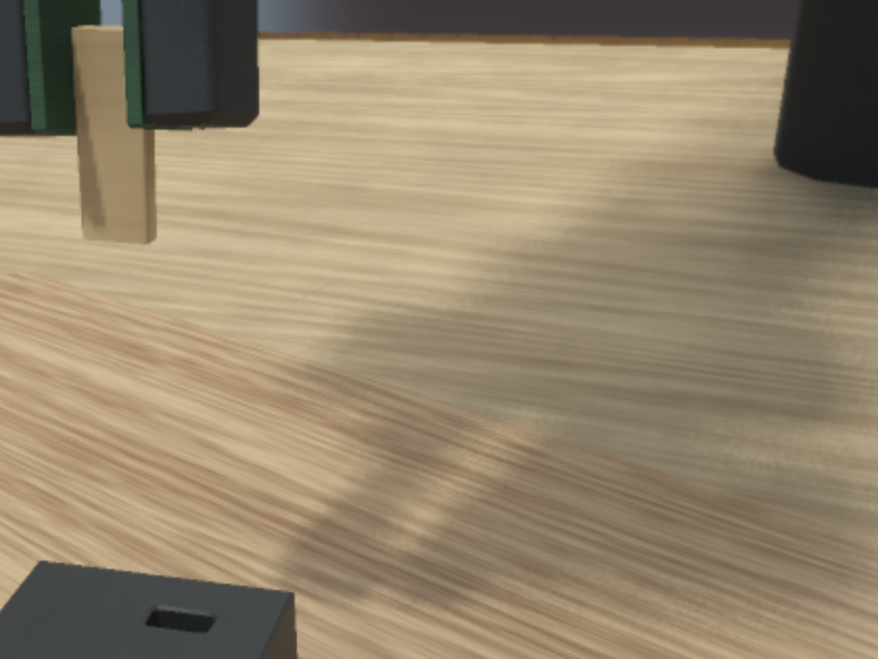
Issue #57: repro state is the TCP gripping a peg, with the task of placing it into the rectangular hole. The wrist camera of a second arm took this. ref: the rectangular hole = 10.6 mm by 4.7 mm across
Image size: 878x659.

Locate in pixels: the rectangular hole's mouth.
[179, 618]
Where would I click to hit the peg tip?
[119, 238]
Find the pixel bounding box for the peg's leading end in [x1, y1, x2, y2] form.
[80, 231, 158, 244]
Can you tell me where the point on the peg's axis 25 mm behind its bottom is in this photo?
[111, 39]
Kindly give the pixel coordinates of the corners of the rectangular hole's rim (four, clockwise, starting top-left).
[153, 606], [216, 614], [206, 632], [142, 623]
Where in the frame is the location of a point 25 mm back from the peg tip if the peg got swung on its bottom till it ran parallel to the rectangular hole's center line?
[96, 41]
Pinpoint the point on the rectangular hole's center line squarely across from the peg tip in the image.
[138, 250]
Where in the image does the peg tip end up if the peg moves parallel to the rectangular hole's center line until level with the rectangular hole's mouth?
[162, 599]
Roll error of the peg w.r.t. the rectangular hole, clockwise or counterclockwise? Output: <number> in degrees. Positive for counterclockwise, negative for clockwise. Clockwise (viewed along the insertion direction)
0
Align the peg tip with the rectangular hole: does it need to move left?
No
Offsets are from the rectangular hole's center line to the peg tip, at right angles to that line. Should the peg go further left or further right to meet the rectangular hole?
right
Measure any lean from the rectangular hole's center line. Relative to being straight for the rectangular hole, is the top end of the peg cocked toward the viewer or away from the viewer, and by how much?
Away from the viewer, 3°
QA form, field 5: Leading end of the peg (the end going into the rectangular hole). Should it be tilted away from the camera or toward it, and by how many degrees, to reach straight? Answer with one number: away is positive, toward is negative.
3°
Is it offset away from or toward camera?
Away
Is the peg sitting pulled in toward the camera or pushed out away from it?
Pushed out away from the camera, 5.9 mm.
